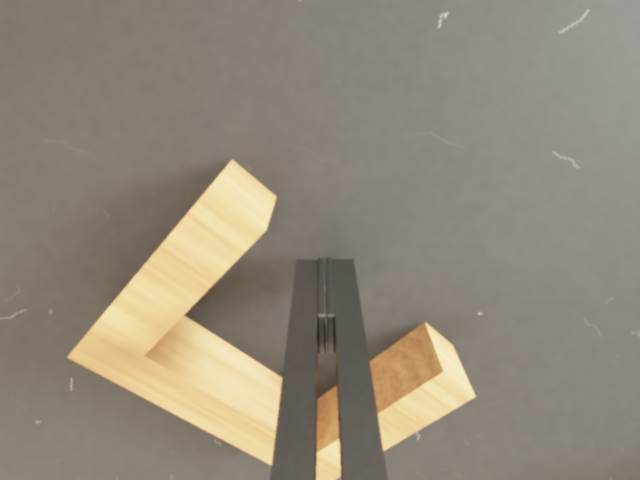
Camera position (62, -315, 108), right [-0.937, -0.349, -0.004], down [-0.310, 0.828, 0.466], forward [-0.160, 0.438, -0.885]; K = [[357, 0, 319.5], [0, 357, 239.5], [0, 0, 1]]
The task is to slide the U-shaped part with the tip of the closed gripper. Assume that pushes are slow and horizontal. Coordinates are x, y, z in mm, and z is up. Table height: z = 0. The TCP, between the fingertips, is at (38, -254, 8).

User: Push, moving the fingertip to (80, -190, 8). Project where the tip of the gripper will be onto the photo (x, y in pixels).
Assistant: (164, 370)

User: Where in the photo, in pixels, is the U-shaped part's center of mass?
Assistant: (264, 364)

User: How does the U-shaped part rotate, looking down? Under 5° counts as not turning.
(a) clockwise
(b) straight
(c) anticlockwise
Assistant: c
